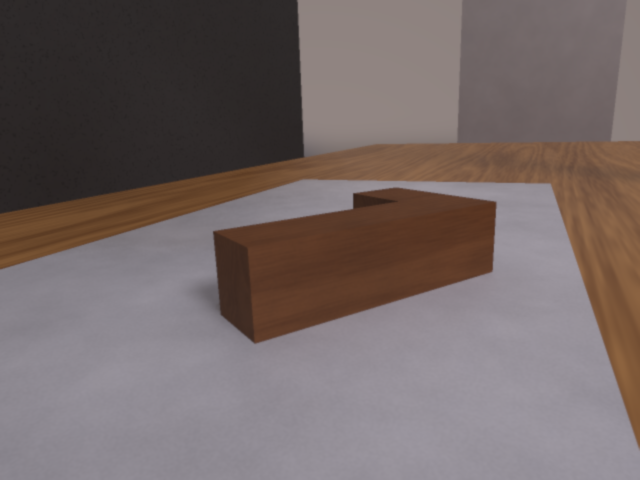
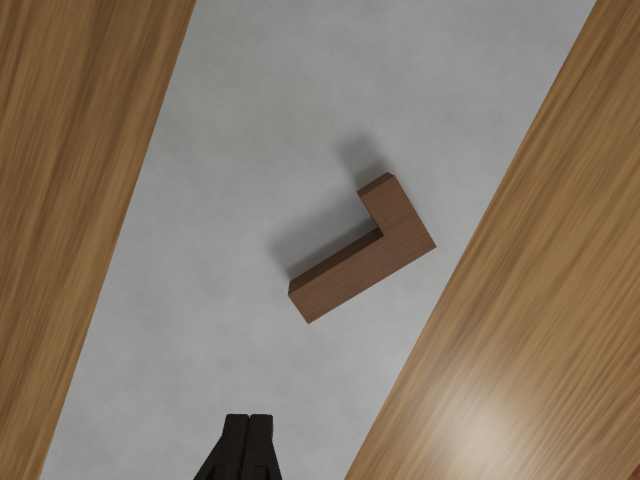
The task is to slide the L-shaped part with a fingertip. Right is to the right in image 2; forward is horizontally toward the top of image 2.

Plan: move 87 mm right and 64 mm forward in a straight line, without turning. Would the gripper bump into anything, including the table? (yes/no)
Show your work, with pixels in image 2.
Path of the gripper's tip: (250, 422) to (536, 229)
Height above the table: 180 mm to 180 mm
Nothing is in the way.
Answer: no
